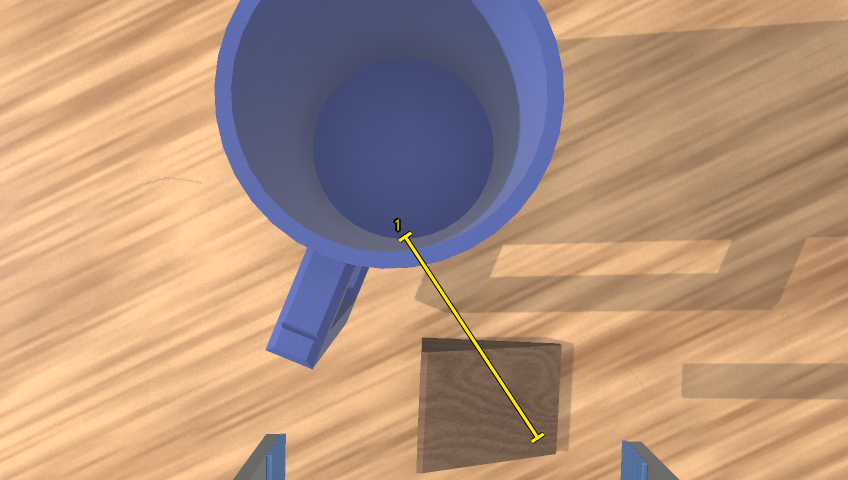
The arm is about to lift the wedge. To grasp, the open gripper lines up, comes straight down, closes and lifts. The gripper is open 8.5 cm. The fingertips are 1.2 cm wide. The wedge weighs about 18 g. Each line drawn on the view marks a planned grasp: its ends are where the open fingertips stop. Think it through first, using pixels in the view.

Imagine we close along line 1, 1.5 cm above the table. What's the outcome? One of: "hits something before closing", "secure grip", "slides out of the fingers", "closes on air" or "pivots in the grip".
Open fingertips: (405, 236) and (537, 437)
Way in: a finger hits the mug at (368, 258).
Answer: hits something before closing
